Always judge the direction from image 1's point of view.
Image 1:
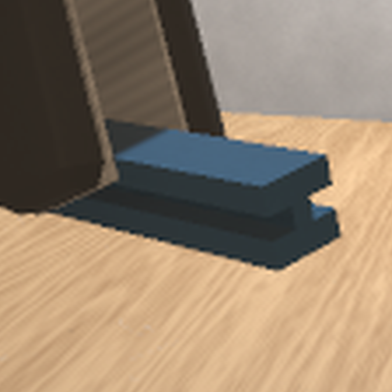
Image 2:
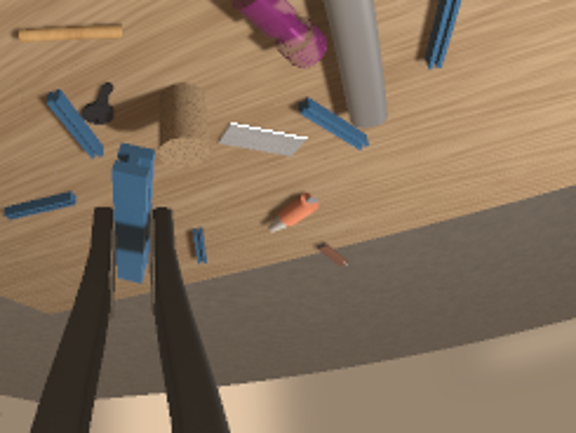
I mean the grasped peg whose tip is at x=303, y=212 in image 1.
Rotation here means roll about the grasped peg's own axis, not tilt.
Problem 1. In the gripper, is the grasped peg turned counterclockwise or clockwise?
counterclockwise
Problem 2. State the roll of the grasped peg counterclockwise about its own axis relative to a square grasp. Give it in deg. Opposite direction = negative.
14
